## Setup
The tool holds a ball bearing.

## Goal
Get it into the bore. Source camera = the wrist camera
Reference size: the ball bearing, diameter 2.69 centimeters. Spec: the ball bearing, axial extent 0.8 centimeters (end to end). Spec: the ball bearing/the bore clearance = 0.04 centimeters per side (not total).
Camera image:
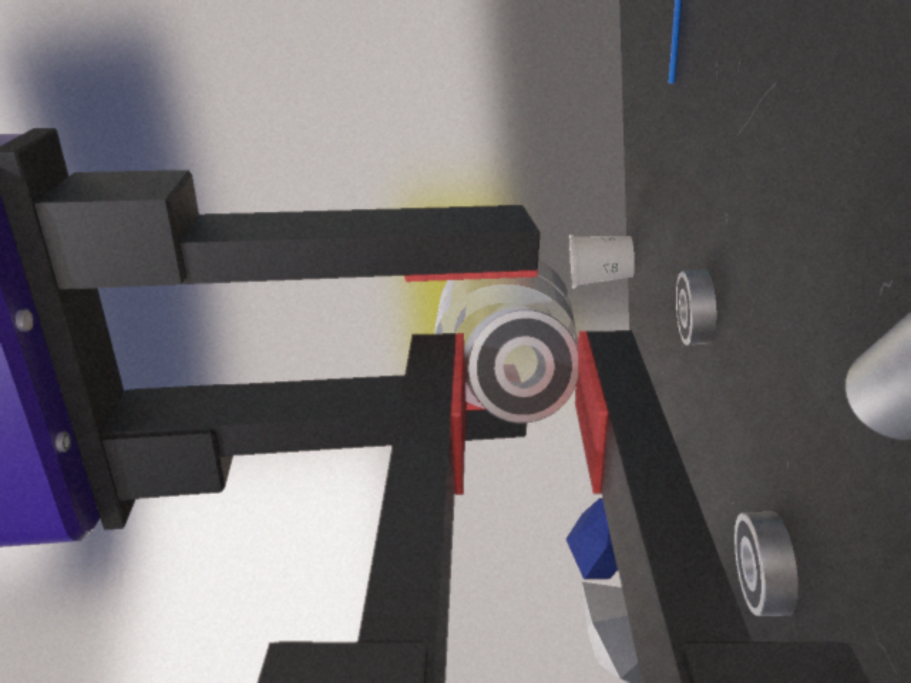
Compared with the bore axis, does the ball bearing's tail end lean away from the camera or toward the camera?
Toward
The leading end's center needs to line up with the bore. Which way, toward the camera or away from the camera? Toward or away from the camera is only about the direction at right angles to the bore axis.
Away
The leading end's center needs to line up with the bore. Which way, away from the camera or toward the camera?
Away
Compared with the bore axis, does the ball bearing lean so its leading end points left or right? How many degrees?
12° left
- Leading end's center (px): (517, 362)
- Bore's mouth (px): (505, 350)
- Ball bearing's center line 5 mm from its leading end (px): (521, 365)
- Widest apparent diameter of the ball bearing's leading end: 110 px
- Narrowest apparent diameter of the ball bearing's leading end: 106 px
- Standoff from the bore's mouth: 10 mm
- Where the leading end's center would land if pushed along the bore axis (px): (516, 342)
